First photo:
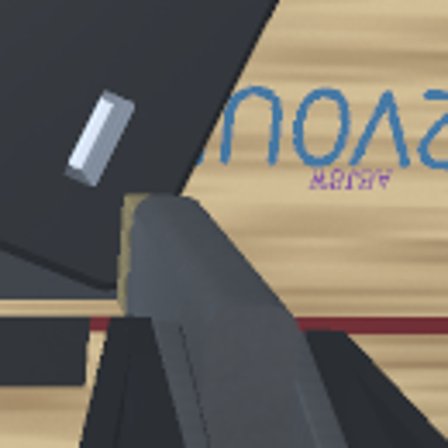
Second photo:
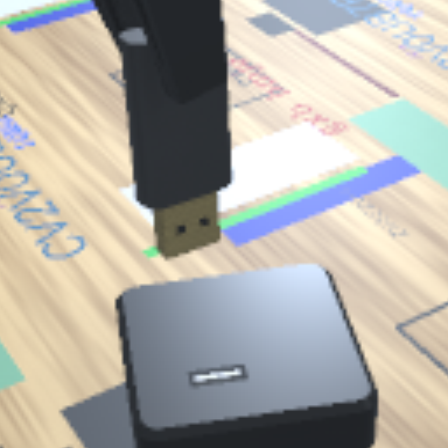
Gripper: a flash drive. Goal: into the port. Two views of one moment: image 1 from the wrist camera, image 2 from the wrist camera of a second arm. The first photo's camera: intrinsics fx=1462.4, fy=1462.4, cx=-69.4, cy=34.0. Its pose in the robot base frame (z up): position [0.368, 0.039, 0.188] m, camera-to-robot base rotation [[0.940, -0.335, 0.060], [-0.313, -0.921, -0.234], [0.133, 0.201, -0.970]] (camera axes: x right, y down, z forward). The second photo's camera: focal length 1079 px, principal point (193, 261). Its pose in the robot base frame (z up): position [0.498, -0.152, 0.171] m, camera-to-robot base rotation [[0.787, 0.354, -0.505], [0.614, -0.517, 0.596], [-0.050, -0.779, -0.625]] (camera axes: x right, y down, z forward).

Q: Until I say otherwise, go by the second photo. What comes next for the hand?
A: Swing the flash drive's back end 6° toward the camera, pivoting on its tip. Turn it 22° clockwise, as seen from its back end. Shift the flash drive 4.3 mm right and 2.0 mm toward the camera. Then slide it straight in.
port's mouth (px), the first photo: (99, 139)
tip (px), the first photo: (140, 248)
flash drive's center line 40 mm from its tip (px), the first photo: (231, 397)
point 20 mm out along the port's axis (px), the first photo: (141, 185)
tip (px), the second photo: (188, 246)
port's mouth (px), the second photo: (217, 375)
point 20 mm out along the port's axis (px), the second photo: (213, 304)
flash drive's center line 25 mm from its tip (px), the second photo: (180, 129)
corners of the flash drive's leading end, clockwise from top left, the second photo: (155, 250), (209, 231), (221, 241), (167, 261)
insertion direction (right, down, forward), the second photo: [0.05, 0.78, 0.62]
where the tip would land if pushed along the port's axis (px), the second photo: (196, 370)
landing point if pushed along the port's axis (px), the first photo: (69, 159)
